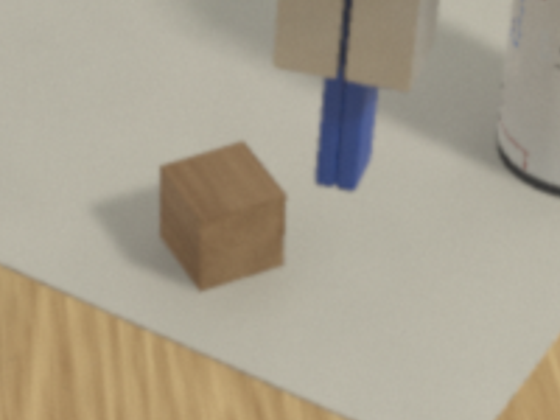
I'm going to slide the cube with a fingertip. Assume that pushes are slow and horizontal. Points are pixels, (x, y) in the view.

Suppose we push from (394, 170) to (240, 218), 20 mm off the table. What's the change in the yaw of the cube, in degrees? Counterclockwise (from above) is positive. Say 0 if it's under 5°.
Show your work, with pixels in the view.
In the view, it goes mostly left.
The center of mass is at (221, 215). Projected to the push's height, it's at (222, 202).
The push's line passes below the center of mass.
Pushing left, below the center of mass, turns it clockwise.
Answer: -44
